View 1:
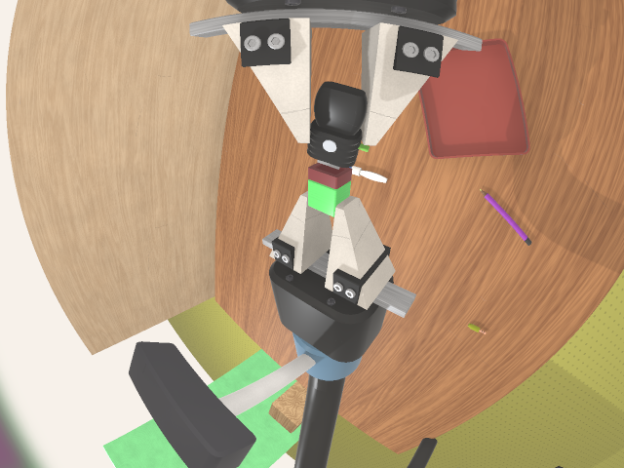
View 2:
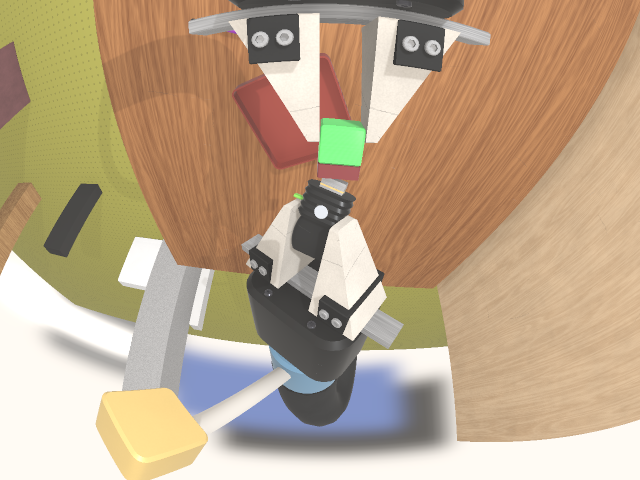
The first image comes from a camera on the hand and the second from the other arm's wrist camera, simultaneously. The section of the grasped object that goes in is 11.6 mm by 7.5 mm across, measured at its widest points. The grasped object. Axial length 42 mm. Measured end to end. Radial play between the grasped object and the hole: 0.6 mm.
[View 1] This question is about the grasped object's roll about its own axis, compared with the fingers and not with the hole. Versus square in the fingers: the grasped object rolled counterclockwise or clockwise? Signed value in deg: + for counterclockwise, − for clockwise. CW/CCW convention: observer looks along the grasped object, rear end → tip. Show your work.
Across its tip, its midline runs from (320, 158) to (340, 165)
Square in the fingers, that would run from (319, 160) to (341, 162)
So it's rolled about 21° clockwise
Final answer: -21
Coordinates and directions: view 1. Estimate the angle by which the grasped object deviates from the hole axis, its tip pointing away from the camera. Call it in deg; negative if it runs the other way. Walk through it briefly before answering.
If it were straight, the grasped object would be seen about 68° from end-on
It's seen about 48° from end-on
Its rear end leans 68 - 48 = 20° toward the camera, so its tip points away from the camera
Final answer: 20
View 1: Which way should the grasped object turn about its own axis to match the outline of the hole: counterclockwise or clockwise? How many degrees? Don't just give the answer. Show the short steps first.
Across its tip, its midline runs from (320, 158) to (340, 165)
Matched to the hole, that would run from (322, 156) to (339, 167)
So it's rolled about 18° counterclockwise
Final answer: 18° clockwise
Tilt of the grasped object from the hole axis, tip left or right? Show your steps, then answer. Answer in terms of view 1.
Tip at (330, 161)
30 mm back along its center line: (339, 111)
If it were straight, that would be at (332, 103)
The difference has a component of 6.8 px right
At about 2.25 px/mm, that's 6.8 / 2.25 = 3.0 mm
Its rear end leans asin(3.0 / 30) = 6° that way, so its tip points left
Final answer: Left
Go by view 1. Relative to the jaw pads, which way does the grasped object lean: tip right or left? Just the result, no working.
Left
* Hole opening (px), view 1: (330, 168)
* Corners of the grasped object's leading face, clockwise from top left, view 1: (322, 154), (342, 160), (338, 169), (317, 162)
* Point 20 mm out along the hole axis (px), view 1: (331, 130)
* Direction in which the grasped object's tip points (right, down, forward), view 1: [-0.08, 0.52, 0.85]
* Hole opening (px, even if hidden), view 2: (337, 172)
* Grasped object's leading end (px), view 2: (336, 179)
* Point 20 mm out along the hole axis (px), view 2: (332, 207)
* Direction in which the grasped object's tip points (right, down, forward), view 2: [0.34, -0.84, -0.42]
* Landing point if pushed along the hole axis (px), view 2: (337, 172)
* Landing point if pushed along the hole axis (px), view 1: (330, 168)
